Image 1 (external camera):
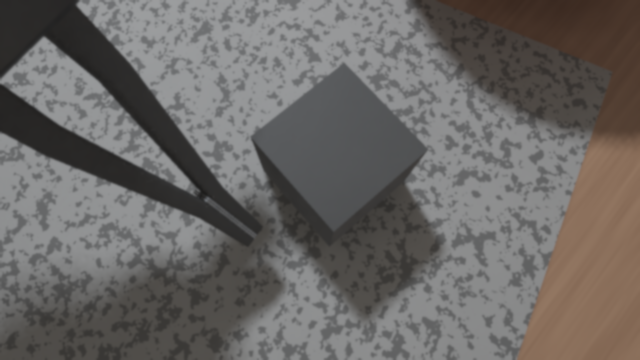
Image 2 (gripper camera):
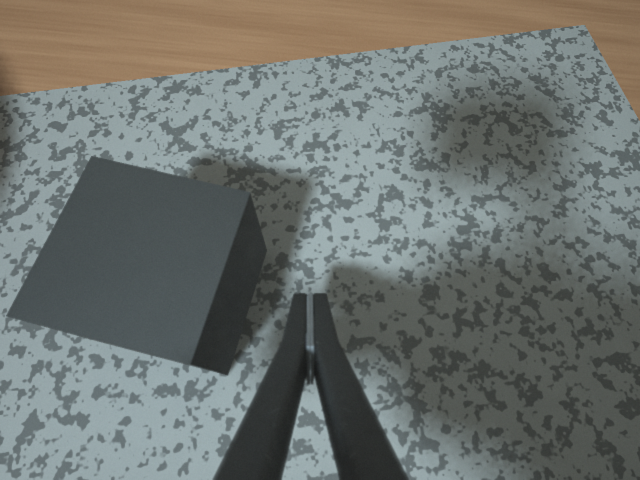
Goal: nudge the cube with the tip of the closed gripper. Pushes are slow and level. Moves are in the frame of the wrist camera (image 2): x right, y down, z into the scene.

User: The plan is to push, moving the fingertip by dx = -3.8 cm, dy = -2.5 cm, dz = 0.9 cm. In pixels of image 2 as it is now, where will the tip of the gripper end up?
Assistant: [200, 231]

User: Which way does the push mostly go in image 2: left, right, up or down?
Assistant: left

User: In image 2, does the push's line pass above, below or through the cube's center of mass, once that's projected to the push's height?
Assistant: Above it

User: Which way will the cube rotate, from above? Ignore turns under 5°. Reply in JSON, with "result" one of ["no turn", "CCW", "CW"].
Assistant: {"result": "CCW"}
